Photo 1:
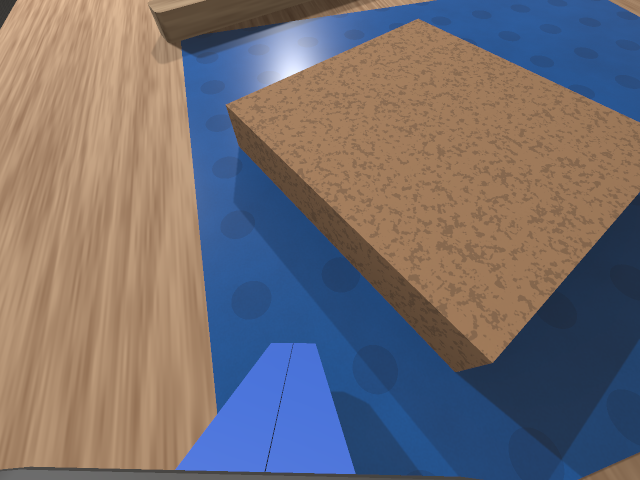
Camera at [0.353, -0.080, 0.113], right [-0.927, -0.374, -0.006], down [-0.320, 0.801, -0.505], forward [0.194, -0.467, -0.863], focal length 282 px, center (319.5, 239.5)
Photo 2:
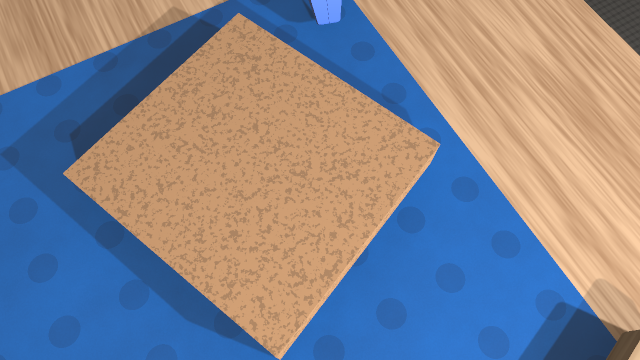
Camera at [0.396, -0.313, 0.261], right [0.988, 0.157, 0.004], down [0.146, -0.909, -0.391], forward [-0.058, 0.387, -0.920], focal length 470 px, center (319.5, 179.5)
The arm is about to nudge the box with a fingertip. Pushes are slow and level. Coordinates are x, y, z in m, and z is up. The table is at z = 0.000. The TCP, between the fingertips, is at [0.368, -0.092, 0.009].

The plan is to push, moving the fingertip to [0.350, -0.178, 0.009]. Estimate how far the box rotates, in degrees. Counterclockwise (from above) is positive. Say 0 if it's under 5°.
0
